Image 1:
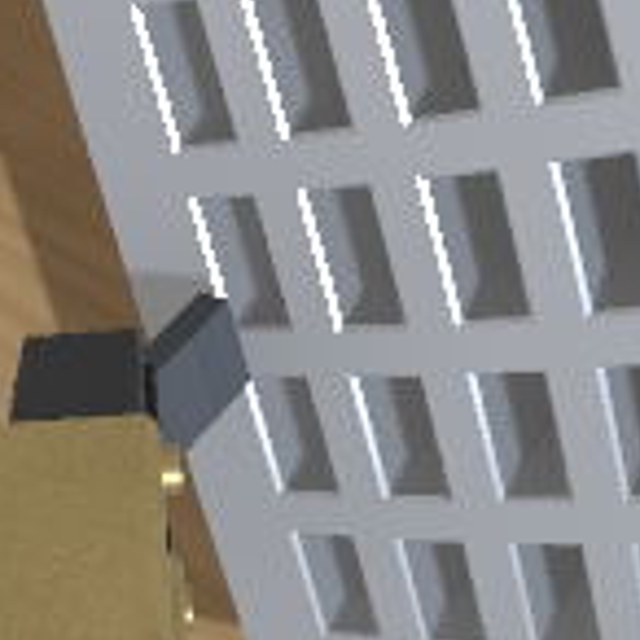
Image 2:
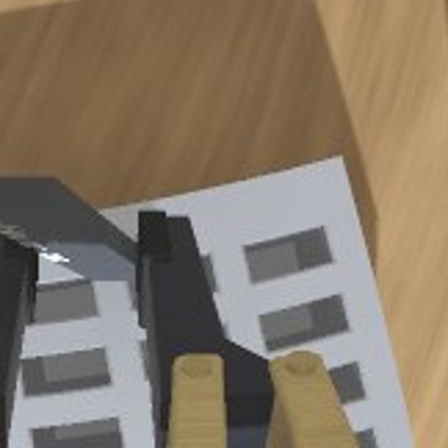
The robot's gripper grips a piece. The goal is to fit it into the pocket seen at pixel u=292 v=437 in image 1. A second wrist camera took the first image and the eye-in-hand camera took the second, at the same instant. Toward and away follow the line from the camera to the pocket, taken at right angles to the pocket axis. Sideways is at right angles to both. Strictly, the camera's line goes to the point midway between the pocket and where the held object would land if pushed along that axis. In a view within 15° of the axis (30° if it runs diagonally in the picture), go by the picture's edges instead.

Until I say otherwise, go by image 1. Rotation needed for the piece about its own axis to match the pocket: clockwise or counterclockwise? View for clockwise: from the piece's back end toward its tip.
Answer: Counterclockwise
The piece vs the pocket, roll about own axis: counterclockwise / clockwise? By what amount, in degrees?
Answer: Clockwise, 11.3°
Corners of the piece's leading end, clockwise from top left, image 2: (93, 261), (159, 260), (158, 280), (92, 281)
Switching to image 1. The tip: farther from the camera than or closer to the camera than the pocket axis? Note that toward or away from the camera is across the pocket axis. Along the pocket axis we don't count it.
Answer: Closer
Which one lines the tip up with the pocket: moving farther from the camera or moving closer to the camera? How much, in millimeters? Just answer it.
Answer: Farther, 7.2 mm
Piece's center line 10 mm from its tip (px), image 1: (183, 382)
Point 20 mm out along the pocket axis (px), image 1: (214, 516)
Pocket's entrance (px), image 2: (52, 301)
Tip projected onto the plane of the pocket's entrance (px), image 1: (234, 329)
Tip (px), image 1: (226, 336)
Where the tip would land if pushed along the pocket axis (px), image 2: (126, 271)
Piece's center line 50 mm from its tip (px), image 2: (59, 229)
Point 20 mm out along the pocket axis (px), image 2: (42, 300)
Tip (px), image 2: (125, 271)
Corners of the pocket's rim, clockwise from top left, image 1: (247, 378), (303, 379), (336, 495), (281, 491)
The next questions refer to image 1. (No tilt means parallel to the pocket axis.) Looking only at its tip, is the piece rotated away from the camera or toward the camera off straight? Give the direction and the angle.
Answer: Toward the camera, 12.8°
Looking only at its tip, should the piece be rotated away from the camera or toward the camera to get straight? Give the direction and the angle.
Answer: Away from the camera, 12.8°
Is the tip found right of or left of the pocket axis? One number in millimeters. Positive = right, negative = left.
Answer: -16.7
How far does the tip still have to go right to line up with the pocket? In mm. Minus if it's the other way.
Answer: +16.7
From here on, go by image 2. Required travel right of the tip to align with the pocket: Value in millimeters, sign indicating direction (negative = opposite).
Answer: -16.7
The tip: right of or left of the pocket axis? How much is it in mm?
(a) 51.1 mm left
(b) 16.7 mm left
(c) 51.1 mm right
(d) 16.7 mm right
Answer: d
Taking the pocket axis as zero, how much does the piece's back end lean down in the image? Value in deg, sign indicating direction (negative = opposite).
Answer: -5.8
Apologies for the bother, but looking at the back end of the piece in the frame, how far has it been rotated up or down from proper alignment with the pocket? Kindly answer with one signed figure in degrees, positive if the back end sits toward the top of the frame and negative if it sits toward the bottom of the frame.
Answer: +5.8°
